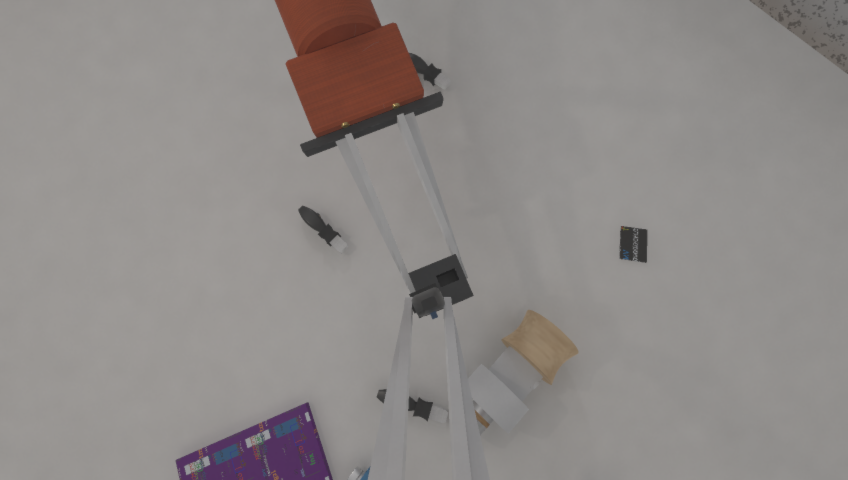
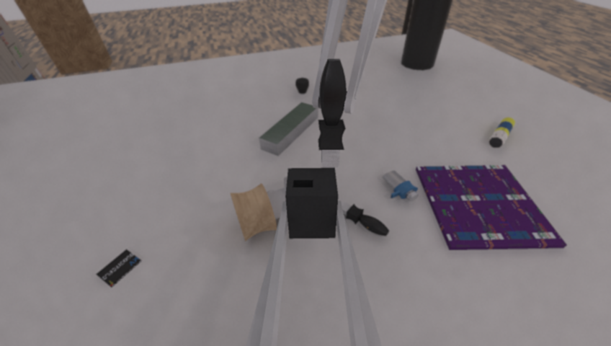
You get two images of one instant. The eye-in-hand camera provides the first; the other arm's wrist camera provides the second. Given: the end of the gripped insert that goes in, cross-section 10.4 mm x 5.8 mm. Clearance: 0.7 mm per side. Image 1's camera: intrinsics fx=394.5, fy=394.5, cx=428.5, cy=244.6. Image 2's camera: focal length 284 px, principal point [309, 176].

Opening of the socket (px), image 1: [447, 277]
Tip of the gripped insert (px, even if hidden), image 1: [426, 298]
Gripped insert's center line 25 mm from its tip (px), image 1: [427, 300]
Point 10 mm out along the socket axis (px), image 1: [448, 275]
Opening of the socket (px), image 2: [302, 183]
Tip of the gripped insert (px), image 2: [329, 165]
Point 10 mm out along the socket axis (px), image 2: [302, 170]
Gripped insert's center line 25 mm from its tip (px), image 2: [331, 127]
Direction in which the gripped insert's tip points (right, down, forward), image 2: [0.01, 0.83, 0.56]
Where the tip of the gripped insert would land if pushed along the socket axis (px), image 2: [329, 175]
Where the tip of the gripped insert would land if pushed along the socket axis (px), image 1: [426, 299]
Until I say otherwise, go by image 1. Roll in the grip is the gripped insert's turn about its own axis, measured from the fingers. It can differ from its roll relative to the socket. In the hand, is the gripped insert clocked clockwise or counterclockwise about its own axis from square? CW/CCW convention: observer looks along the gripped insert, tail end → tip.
Counterclockwise
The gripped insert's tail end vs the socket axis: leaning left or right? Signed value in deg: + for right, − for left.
1
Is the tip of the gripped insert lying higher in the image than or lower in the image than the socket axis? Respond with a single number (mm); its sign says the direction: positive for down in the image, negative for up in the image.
13
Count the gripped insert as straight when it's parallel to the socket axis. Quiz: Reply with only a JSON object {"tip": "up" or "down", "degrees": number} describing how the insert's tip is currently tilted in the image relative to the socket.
{"tip": "up", "degrees": 4}
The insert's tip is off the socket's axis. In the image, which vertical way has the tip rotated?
Up
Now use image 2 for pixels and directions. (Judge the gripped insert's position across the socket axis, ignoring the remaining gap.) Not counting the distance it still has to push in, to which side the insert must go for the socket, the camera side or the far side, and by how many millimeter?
To the camera side, 7 mm.
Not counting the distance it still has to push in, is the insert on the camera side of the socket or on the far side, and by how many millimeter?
On the far side, 7 mm.
